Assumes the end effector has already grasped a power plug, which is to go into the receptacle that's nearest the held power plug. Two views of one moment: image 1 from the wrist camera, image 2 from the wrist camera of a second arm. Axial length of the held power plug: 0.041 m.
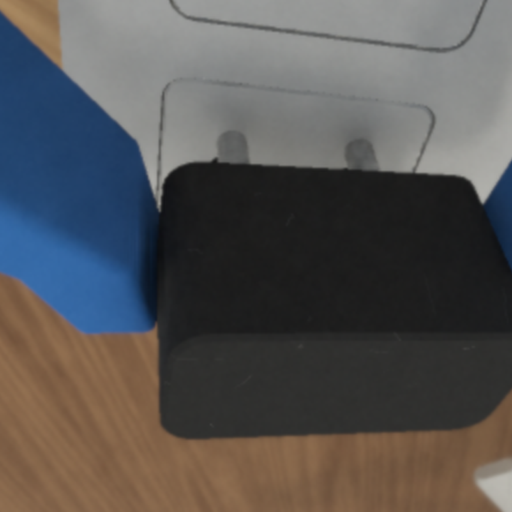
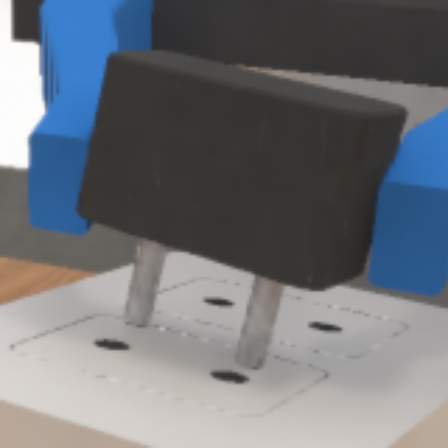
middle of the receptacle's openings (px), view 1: [286, 175]
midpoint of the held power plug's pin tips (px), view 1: [295, 144]
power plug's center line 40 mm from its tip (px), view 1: [349, 385]
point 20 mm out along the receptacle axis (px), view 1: [294, 275]
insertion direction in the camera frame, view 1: [-0.04, -0.75, 0.66]
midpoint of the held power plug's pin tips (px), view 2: [190, 343]
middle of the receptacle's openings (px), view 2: [169, 360]
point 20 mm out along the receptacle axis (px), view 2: [188, 229]
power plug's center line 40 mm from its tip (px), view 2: [253, 84]
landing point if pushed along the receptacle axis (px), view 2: [189, 350]
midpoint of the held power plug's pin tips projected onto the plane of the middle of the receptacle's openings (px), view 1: [295, 138]
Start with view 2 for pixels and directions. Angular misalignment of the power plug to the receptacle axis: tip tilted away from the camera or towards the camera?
away
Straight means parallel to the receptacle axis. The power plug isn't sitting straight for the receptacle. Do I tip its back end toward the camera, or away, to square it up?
Away
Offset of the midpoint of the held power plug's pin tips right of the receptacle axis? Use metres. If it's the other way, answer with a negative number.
0.0027
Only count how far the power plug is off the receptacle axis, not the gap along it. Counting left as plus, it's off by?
-2.7 mm
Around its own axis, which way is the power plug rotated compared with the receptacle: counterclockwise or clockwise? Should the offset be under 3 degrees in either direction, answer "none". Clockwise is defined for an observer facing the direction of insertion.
none
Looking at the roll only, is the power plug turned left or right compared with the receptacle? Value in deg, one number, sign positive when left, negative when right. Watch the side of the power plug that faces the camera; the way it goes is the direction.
1.2
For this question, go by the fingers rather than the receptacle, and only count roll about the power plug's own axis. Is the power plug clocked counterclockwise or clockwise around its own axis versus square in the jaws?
clockwise
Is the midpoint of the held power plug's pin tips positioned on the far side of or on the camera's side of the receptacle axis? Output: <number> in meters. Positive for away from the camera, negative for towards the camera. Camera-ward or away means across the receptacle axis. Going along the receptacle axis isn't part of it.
0.0067
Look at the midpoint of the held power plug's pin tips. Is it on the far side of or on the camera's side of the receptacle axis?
far side
